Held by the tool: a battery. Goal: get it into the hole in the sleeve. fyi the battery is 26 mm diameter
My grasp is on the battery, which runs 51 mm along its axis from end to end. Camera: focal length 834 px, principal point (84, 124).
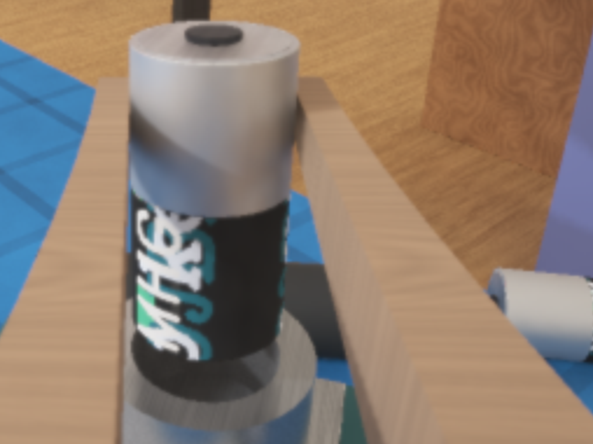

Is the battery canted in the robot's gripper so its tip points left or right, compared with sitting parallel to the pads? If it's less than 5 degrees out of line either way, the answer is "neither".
neither
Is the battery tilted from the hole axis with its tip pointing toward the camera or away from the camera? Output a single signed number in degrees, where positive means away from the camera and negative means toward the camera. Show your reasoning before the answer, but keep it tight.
If it were straight, the battery would be seen about 51° from end-on
It's seen about 57° from end-on
Its rear end leans 57 - 51 = 6° away from the camera, so its tip points toward the camera
Answer: -6
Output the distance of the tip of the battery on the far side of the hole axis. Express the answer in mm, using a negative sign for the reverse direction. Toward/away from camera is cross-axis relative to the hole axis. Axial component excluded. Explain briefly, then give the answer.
Tip at (206, 316), hole at (204, 348)
Gap along the axis ≈ 7.1 mm
Pushed straight in, it lands at (204, 348)
Its miss has a component of 0.3 px toward the camera
Scale that way ≈ 3.77 px/mm
Offset = 0.3 / 3.77 = 0.1 mm
Answer: -0.1
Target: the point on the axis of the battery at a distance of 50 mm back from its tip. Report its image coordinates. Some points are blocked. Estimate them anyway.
(213, 38)
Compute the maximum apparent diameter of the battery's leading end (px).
150 px
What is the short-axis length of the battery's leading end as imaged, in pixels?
84 px
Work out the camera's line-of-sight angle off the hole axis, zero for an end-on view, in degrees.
49 degrees
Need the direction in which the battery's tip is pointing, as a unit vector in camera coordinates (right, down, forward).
[0.03, 0.94, 0.35]
